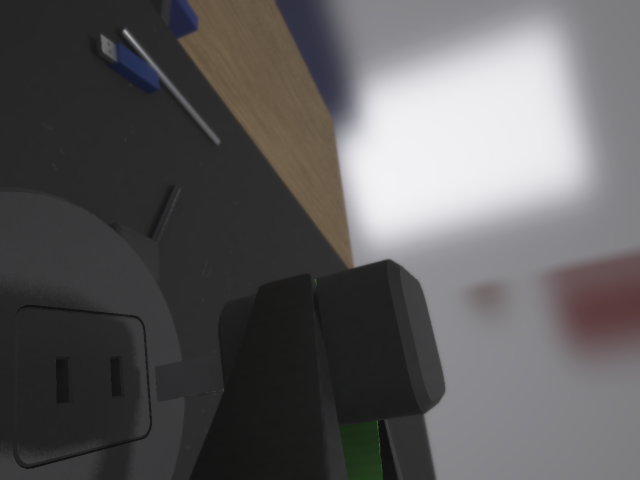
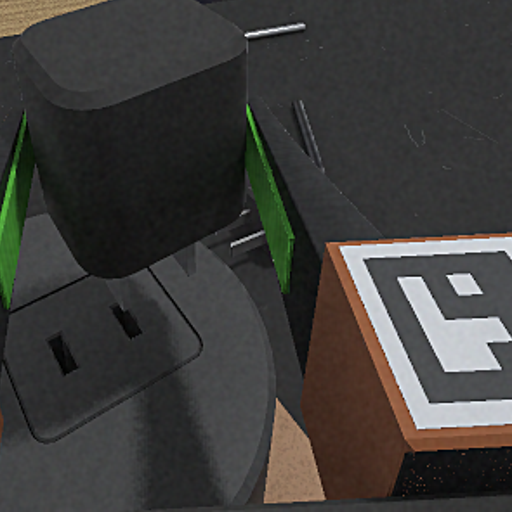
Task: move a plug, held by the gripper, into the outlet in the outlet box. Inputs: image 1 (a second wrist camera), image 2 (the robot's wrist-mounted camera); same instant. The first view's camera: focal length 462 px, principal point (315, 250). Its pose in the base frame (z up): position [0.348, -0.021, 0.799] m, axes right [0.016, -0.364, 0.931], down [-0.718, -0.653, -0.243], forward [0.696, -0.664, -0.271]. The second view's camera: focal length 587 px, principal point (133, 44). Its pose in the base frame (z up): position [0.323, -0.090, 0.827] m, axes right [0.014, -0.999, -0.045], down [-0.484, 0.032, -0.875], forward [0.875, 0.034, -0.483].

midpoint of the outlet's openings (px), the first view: (92, 378)
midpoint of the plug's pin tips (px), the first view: (179, 382)
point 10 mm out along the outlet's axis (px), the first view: (137, 369)
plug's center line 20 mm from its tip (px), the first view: (269, 364)
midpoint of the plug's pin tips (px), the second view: (151, 279)
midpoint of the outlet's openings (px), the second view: (95, 335)
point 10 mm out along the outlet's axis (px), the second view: (90, 298)
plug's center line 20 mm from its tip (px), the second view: (142, 194)
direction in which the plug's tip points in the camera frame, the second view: [0.08, 0.86, 0.50]
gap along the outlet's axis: 11 mm
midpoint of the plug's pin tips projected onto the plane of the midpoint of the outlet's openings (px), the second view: (153, 322)
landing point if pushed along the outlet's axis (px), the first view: (131, 391)
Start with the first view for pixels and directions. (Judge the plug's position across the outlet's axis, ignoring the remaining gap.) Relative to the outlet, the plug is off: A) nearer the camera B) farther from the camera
B
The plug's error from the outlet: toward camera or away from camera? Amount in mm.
Away from camera, 10 mm.
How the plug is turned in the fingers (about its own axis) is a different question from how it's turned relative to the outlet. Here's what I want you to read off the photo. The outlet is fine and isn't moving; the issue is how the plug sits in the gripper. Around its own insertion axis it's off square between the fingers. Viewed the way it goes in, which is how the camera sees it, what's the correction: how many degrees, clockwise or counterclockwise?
27 degrees clockwise
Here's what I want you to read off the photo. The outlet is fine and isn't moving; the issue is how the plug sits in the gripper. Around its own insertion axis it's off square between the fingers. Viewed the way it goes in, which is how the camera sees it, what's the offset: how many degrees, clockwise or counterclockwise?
27 degrees counterclockwise
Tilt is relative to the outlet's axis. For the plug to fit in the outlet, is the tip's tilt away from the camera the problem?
Yes
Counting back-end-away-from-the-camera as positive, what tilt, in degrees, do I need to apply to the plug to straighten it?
2 degrees
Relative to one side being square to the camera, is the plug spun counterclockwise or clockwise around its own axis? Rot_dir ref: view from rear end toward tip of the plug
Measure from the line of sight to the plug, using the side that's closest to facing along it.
clockwise
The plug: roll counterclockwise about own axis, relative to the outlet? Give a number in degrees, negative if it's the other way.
-1
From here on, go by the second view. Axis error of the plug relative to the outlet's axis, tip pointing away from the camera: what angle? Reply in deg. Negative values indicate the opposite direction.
1
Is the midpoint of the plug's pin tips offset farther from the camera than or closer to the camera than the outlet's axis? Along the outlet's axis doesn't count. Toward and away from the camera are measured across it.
farther
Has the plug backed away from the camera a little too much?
Yes
